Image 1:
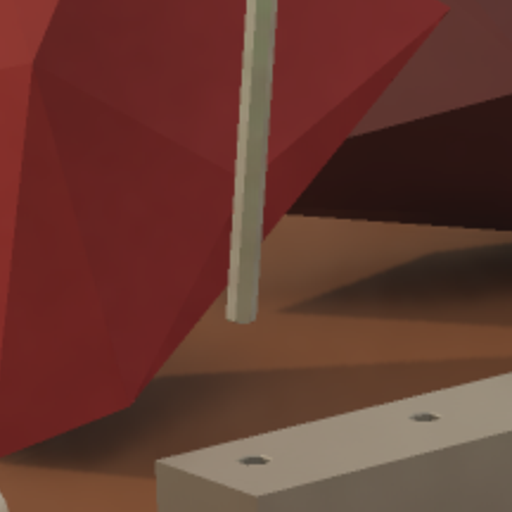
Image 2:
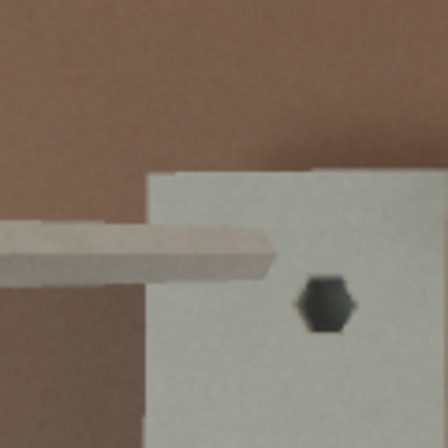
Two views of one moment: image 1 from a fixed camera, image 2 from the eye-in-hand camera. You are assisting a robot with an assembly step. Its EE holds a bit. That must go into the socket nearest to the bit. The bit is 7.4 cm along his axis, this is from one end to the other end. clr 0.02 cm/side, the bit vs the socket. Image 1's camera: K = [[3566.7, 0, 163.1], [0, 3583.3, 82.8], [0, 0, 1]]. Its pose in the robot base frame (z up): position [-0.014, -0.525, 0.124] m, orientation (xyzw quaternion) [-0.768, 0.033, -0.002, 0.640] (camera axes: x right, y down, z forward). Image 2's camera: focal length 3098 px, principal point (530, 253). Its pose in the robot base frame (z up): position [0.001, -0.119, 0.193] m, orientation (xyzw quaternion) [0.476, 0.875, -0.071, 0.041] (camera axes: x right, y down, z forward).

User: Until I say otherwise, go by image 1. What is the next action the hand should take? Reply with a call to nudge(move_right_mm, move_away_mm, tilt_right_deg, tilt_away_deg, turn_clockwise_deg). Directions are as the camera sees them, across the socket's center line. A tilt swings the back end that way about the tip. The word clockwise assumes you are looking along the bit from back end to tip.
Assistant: nudge(0.9, 1.7, -6, 0, -1)
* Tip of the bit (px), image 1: (241, 320)
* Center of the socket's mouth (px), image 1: (254, 459)
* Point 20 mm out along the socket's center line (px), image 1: (247, 277)
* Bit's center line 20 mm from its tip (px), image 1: (253, 134)
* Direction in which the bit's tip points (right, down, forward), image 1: [-0.06, 0.98, 0.17]
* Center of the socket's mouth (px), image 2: (324, 305)
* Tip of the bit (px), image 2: (249, 253)
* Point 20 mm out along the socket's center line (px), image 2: (246, 279)
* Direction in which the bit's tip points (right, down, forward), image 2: [0.19, 0.00, 0.98]
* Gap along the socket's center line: 15.8 mm
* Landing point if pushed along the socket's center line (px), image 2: (311, 276)
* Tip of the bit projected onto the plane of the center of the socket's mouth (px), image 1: (246, 464)
